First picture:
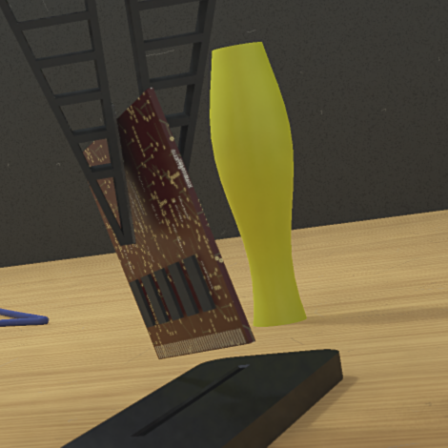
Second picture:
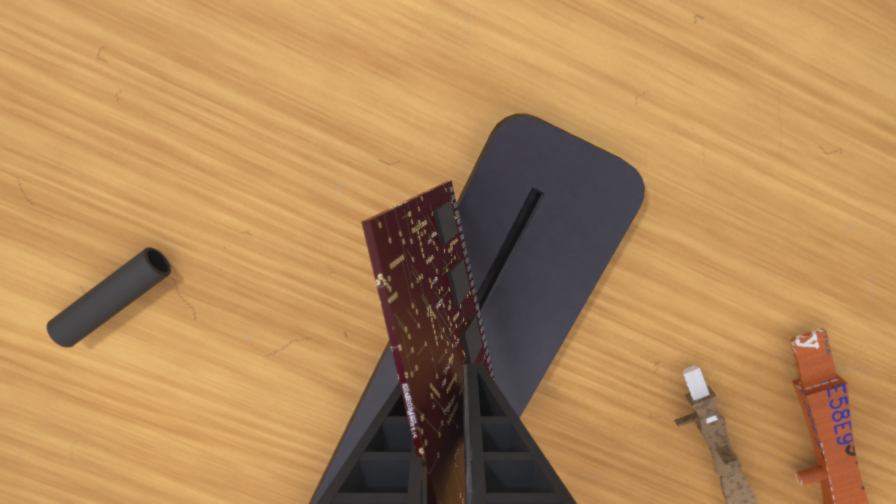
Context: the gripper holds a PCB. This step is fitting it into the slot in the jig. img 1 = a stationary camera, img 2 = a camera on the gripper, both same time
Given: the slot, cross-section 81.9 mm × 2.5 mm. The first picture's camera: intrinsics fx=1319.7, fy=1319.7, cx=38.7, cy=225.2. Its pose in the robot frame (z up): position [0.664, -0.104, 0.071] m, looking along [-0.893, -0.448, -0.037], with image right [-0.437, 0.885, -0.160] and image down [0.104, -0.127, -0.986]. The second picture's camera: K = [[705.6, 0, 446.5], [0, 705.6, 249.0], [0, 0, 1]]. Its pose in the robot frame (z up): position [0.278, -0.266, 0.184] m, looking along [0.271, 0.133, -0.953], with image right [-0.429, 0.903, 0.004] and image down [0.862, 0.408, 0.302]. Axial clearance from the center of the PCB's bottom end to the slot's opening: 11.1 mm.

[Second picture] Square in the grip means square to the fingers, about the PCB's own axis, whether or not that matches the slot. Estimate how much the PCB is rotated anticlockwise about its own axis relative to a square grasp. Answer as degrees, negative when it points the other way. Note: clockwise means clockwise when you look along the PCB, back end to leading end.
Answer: +13
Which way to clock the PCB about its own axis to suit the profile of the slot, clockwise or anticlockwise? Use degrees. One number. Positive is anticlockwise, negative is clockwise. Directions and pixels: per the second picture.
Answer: -39
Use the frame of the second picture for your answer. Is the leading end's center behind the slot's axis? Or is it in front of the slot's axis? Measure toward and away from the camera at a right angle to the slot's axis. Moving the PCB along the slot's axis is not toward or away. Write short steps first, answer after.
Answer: The second picture: leading end at (482, 336), slot at (467, 326)
The first picture: leading end at (201, 351), slot at (196, 396)
Let g be the gap along the axis, d the offset away from the second picture's camera, and s the offset to the right in the second picture
s ≈ 3.6 mm
In the second picture it looks 2.9 mm out along the axis: 0.4 g + 0.91 d - 0.02 s = 2.9
In the first picture it looks 11.3 mm out along the axis: 0.98 g - 0.18 d + 0.03 s = 11.3
Solving: g = 11.1 mm, d = -1.6 mm
Answer: in front
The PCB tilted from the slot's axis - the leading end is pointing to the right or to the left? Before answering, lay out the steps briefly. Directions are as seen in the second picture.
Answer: Leading end at (482, 336)
50 mm back along its center line: (438, 419)
If it were straight, that would be at (496, 448)
The difference has a component of 54.3 px to the left
At about 5.34 px/mm, that's 54.3 / 5.34 = 10.2 mm
Its back end leans asin(10.2 / 50) = 12° that way, so its leading end points to the right
Answer: right
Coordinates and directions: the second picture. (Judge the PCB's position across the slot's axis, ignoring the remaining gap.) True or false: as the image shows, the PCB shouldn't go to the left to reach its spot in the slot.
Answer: False
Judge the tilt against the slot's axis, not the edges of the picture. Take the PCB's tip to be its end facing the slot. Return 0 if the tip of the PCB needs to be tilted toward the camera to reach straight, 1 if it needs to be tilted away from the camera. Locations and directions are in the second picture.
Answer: 0
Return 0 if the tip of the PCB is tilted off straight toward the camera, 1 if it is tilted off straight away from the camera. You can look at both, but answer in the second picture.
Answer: 1
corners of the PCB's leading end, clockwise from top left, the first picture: (160, 359), (165, 357), (253, 341), (247, 344)
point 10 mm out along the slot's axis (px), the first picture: (190, 358)
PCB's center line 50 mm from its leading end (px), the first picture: (130, 174)
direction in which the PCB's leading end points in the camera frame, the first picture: [0.37, 0.93, -0.07]
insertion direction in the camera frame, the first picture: [0.16, 0.99, 0.04]
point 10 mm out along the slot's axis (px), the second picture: (468, 341)
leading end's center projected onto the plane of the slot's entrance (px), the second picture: (480, 319)
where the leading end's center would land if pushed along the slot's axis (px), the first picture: (208, 393)
